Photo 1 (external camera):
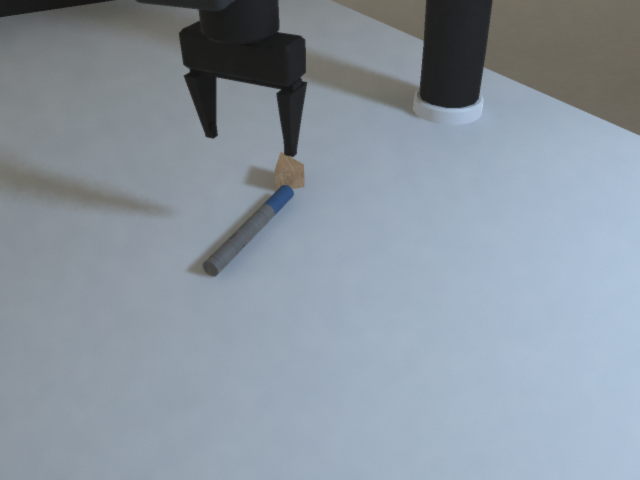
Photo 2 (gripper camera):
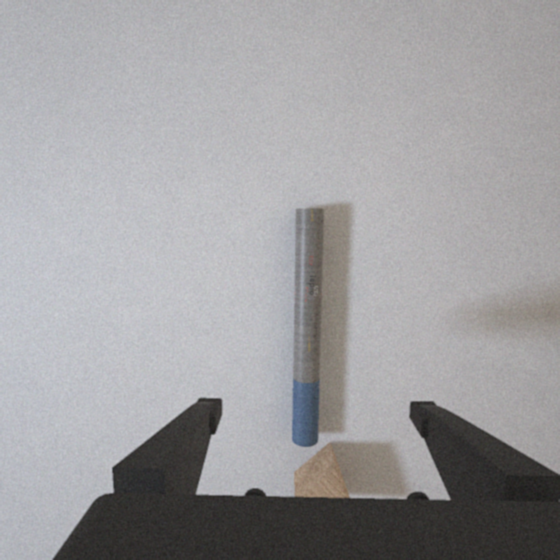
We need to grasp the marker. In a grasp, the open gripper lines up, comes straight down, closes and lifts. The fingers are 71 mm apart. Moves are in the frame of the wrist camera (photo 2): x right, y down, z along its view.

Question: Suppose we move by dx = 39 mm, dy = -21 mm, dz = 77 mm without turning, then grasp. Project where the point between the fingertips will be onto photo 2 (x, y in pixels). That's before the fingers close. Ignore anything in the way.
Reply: (371, 328)

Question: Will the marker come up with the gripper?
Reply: No.

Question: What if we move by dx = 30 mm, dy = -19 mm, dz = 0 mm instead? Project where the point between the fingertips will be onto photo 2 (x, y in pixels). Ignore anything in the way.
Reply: (395, 357)

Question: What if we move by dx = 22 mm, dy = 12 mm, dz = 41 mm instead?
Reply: (353, 404)

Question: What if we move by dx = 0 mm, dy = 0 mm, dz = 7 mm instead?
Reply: (313, 402)

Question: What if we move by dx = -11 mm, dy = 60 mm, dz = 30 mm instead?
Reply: (286, 518)
